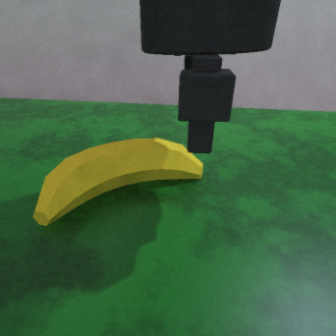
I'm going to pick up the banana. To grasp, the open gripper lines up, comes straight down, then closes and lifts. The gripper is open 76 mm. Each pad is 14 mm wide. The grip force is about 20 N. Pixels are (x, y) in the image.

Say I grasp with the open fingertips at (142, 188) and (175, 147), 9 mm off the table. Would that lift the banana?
Yes
